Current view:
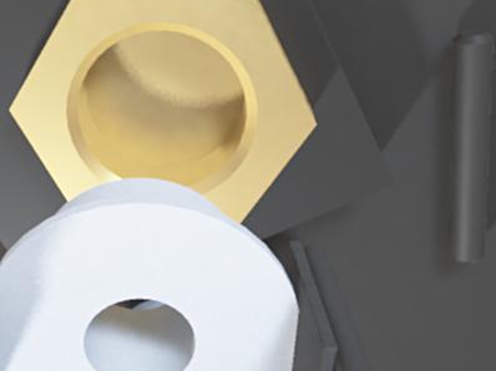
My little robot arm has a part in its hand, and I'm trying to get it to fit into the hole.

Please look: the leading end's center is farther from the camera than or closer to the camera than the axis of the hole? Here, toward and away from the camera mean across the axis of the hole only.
Farther

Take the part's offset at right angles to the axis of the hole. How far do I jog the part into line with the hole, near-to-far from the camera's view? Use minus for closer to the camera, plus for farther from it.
-10.9 mm

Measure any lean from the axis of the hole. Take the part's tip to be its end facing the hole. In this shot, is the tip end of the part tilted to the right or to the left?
It's tilted to the left.

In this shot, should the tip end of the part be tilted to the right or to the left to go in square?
It should be tilted to the right.
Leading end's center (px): (139, 270)
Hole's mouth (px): (160, 117)
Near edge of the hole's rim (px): (174, 34)
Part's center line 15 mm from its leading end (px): (139, 329)
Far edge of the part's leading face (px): (125, 351)
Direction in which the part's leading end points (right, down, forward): [0.00, -0.46, 0.89]
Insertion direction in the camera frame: [0.09, -0.43, 0.90]
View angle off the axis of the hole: 21.0°
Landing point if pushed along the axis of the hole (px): (156, 167)
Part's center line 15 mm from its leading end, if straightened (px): (130, 326)
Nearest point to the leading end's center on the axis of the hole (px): (145, 209)
